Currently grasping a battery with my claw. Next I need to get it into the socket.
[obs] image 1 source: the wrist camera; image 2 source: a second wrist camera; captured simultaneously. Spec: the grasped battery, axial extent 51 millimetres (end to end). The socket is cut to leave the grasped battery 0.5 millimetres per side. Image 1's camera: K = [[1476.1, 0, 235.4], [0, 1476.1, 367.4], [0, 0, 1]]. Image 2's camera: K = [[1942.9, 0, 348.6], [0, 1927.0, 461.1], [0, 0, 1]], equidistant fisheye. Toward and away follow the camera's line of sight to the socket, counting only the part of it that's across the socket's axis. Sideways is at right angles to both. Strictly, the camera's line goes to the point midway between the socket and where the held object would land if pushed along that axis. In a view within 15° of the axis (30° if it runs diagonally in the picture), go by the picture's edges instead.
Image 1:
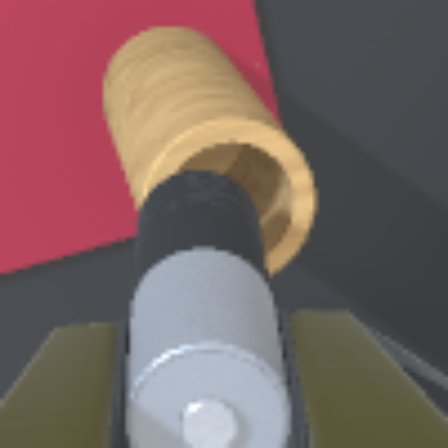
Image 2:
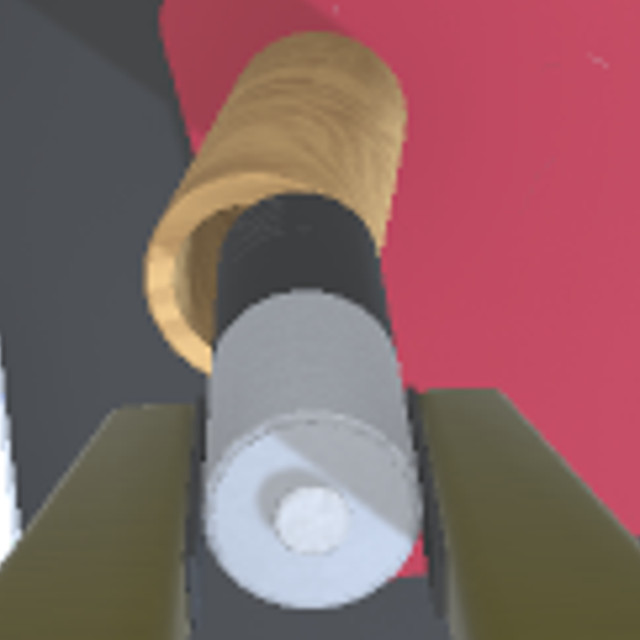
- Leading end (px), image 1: (198, 227)
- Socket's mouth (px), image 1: (229, 206)
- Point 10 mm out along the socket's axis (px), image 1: (244, 233)
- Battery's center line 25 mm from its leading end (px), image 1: (202, 310)
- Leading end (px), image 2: (298, 266)
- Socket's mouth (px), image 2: (257, 284)
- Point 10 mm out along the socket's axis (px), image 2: (242, 324)
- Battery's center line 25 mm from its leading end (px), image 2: (304, 371)
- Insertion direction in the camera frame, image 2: [0.08, -0.43, 0.90]
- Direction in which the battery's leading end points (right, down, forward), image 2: [-0.04, -0.42, 0.91]
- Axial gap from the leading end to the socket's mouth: 0.9 mm
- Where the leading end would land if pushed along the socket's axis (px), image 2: (300, 263)
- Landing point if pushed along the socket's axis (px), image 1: (197, 225)

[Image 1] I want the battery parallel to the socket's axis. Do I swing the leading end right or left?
Left

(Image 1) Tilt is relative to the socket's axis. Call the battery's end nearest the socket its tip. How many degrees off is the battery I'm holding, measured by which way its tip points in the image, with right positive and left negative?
7°

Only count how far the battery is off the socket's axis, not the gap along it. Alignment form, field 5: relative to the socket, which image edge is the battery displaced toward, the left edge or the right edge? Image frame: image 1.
Left edge

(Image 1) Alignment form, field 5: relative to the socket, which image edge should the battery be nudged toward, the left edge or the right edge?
Right edge

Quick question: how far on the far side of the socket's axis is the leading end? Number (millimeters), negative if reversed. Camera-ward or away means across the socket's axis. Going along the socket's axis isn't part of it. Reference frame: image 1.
0.3

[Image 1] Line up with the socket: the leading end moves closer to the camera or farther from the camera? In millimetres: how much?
0.3 mm closer
